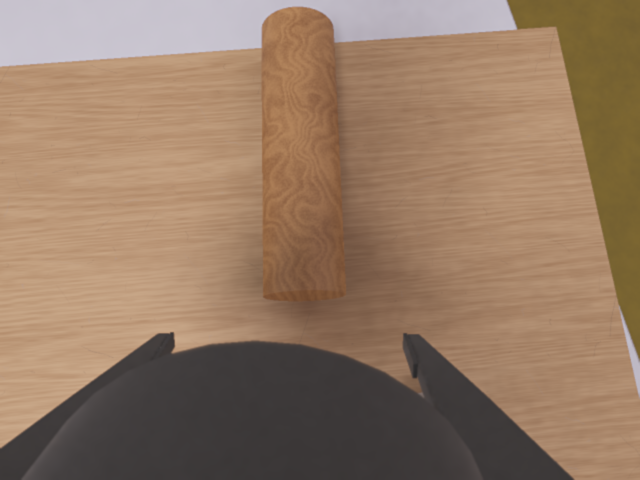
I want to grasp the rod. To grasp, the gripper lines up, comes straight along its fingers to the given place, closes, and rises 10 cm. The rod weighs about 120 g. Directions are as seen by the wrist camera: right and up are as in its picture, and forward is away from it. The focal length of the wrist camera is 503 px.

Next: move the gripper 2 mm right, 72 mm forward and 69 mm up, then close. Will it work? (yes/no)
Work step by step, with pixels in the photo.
Open fingertips: [222, 164] and [382, 165]
Their height above the table: 46 mm
Way in: clear.
Between the pads: nothing. They close 4 mm short of it.
Answer: no

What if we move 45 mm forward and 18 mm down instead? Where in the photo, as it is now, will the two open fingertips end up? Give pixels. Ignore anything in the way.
[205, 361] and [385, 362]

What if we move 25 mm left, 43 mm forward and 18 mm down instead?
[144, 360] and [325, 361]

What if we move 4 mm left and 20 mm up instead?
[163, 279] and [391, 280]

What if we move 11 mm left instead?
[141, 339] and [368, 339]

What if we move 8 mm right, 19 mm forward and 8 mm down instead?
[210, 351] and [415, 352]

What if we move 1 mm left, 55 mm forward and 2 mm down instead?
[207, 319] and [379, 320]

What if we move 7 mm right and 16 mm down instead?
[195, 388] and [423, 388]

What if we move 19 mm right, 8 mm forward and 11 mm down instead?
[235, 367] and [453, 367]
